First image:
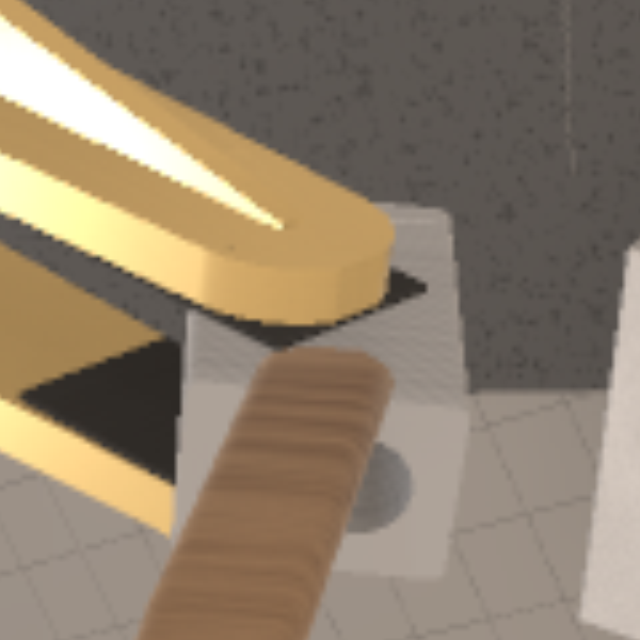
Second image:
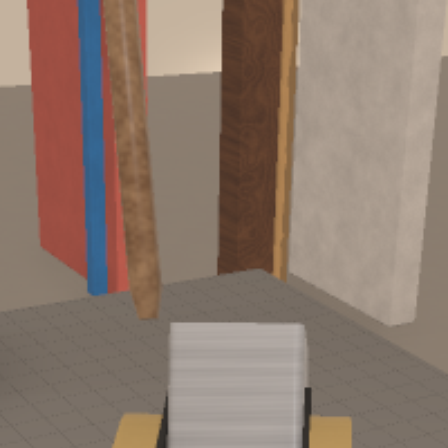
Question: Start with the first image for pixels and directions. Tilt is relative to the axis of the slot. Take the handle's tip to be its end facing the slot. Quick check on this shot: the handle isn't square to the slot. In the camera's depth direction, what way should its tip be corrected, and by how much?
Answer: Toward the camera, 6°
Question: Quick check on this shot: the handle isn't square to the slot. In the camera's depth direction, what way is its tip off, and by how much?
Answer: Away from the camera, 6°
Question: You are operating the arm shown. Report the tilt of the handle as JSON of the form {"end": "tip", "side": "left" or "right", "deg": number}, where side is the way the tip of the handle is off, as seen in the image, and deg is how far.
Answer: {"end": "tip", "side": "right", "deg": 8}
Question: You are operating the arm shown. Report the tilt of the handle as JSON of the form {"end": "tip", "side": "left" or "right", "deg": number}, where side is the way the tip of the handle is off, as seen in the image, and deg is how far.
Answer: {"end": "tip", "side": "right", "deg": 8}
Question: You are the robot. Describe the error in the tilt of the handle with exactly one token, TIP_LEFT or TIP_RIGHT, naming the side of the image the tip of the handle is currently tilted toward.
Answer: TIP_RIGHT
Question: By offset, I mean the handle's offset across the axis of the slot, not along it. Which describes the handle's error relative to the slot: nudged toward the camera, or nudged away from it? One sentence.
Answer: It's nudged toward the camera.
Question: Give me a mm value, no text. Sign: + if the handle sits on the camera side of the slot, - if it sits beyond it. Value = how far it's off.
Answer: 12
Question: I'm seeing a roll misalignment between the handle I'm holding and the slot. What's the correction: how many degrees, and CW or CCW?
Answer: 5° CW
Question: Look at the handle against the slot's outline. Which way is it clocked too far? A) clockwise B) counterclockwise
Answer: B
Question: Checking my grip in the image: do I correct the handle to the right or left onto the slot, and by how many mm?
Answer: Left, 1 mm
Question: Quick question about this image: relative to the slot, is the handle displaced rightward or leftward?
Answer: It's displaced rightward.
